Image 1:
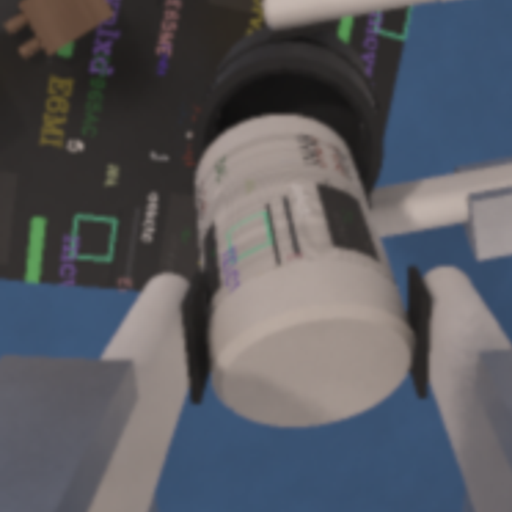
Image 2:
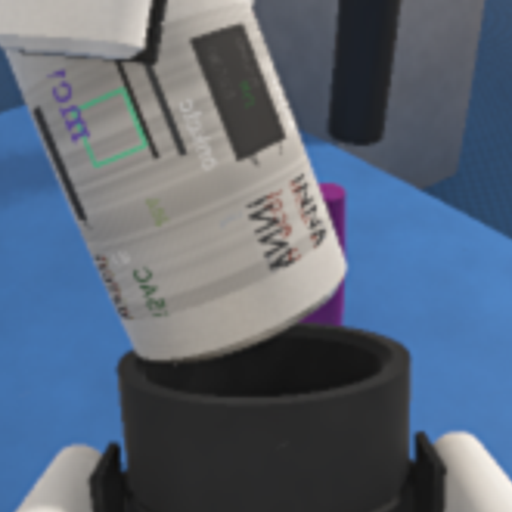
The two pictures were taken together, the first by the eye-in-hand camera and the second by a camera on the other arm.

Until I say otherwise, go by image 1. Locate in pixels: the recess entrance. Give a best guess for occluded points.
[287, 151]

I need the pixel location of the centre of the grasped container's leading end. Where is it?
[274, 176]

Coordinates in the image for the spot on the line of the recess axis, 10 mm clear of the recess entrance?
[286, 163]

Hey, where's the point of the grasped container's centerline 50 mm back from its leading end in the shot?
[303, 312]

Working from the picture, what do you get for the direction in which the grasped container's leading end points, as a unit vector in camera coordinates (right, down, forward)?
[-0.18, -0.64, 0.75]

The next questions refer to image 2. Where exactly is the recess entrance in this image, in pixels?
[263, 355]

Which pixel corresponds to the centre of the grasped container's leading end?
[242, 311]

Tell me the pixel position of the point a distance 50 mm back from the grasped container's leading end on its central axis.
[145, 72]

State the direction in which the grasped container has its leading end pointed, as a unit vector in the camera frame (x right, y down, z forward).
[0.34, 0.88, 0.34]

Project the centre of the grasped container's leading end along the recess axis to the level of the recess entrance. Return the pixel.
[243, 350]

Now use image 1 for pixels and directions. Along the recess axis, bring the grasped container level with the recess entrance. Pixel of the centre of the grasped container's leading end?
[275, 167]

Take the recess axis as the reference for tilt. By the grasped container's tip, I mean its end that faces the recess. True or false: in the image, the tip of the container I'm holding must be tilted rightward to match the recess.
True

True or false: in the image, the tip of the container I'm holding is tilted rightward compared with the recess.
False

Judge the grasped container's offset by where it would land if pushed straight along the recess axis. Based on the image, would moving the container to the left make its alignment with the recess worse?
Yes

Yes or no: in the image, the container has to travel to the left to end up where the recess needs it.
No

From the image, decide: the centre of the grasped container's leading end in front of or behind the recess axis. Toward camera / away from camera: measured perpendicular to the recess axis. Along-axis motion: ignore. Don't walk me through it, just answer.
Behind

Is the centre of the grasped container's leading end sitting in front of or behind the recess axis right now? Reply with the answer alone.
Behind

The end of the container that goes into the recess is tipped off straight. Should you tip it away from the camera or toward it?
away

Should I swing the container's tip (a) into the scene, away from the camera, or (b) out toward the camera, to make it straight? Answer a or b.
a

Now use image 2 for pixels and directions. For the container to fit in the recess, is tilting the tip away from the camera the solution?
No

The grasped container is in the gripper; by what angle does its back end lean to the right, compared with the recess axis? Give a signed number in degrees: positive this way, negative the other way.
-19

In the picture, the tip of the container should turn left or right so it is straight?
left
